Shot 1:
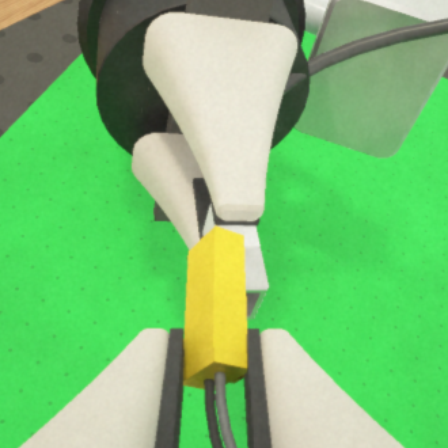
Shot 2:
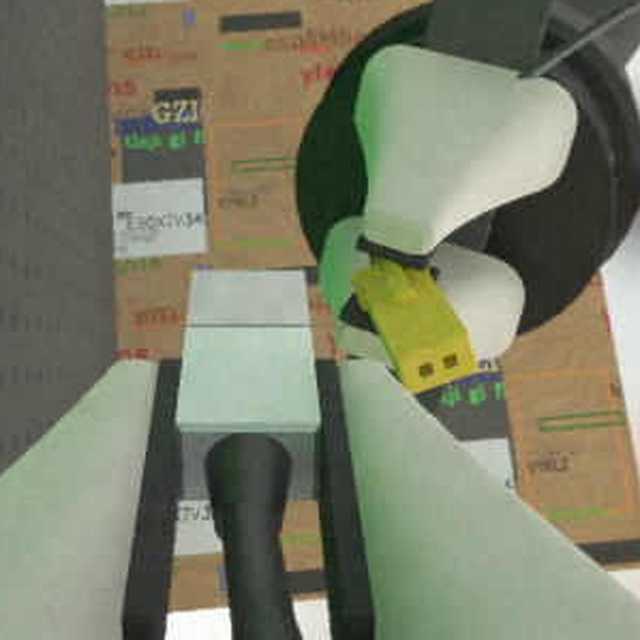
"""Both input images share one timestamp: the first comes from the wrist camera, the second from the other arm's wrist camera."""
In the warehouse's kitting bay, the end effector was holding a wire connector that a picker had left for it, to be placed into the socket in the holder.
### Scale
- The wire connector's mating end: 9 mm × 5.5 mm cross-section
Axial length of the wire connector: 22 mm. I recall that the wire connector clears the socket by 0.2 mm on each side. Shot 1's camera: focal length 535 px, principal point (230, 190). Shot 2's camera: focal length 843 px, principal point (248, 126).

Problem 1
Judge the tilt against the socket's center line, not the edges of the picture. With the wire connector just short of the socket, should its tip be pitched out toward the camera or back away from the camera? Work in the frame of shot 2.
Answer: Back away from the camera
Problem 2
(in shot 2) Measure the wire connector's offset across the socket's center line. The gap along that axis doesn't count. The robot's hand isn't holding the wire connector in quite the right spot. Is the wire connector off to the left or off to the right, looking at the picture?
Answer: It's off to the right.
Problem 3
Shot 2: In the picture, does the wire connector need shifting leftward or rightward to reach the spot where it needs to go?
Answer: It needs shifting leftward.
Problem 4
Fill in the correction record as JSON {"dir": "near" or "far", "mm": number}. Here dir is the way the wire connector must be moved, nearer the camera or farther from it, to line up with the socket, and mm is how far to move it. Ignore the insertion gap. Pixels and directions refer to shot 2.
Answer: {"dir": "near", "mm": 13.5}
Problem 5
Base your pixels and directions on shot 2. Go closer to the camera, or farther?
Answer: Closer.
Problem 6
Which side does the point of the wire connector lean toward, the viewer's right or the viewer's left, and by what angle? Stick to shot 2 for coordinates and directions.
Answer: The viewer's right, 6.3°
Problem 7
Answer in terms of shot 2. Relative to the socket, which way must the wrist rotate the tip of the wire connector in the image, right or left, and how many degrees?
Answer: Left, 6.3 degrees
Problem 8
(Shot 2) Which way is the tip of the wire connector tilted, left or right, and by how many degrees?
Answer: Right, 6.3 degrees
